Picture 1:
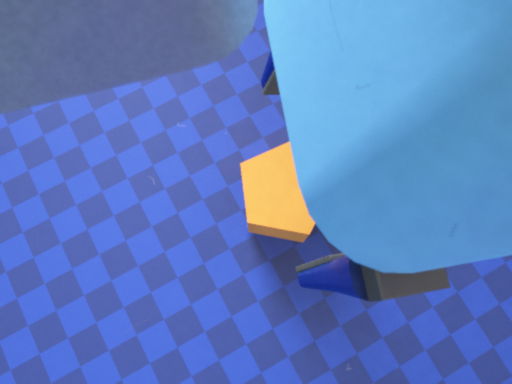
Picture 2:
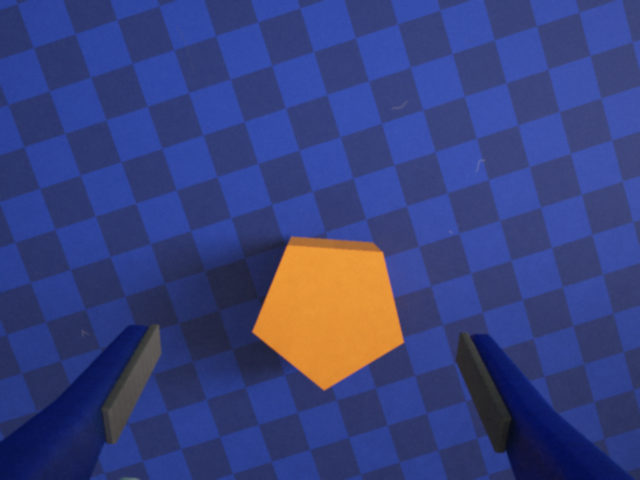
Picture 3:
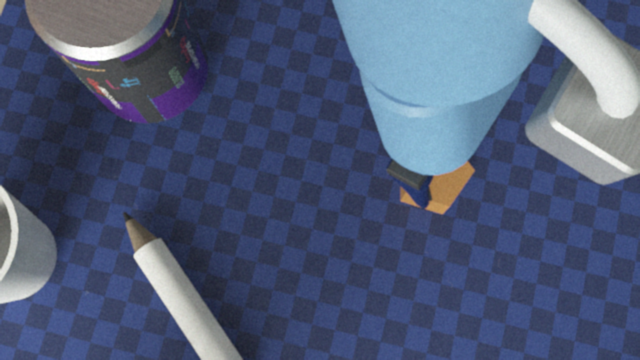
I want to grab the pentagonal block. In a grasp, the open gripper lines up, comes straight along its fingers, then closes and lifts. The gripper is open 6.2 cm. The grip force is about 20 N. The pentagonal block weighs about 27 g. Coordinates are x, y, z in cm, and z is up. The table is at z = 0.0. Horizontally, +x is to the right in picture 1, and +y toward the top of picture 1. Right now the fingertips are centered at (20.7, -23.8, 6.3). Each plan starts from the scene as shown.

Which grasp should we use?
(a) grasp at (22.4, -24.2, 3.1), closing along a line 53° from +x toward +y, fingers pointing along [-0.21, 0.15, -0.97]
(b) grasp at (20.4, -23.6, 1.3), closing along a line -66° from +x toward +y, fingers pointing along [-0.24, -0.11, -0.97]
(b)

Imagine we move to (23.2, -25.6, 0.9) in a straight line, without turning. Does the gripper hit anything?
Yes.

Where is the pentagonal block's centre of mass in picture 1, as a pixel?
(283, 194)

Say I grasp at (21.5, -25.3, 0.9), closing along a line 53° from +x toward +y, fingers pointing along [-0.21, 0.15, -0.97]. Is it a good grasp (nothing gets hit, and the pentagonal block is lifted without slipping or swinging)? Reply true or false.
false

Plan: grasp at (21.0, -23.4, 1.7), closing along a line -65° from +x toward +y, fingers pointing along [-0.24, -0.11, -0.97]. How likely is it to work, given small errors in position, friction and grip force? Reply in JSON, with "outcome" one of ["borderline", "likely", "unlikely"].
{"outcome": "likely"}
